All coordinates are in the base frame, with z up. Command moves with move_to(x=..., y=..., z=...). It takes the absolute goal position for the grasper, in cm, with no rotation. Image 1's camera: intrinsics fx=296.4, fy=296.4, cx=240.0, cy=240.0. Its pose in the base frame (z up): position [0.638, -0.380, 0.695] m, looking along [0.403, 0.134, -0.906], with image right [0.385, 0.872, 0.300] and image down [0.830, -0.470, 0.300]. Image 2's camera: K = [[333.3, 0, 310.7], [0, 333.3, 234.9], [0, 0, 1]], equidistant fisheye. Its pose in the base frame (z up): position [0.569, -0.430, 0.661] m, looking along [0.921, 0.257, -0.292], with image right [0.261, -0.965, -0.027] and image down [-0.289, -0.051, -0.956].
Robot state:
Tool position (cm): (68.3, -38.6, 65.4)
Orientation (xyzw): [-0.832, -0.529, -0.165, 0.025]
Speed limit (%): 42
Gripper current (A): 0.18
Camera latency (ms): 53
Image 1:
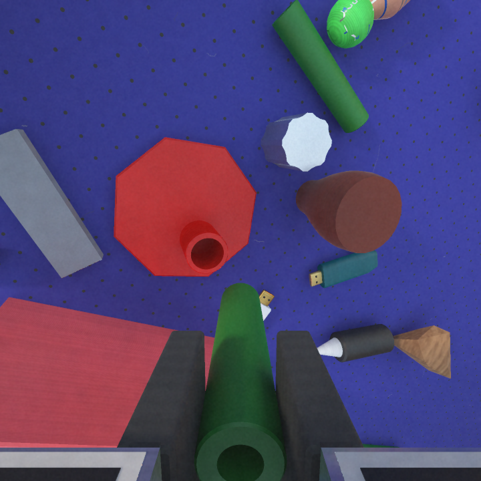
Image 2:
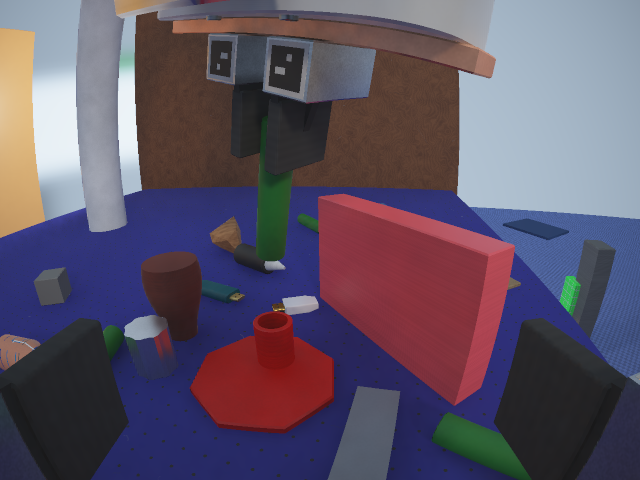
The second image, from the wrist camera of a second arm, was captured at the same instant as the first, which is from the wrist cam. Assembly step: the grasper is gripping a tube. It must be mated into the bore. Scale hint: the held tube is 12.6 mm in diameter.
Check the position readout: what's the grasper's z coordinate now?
65.4
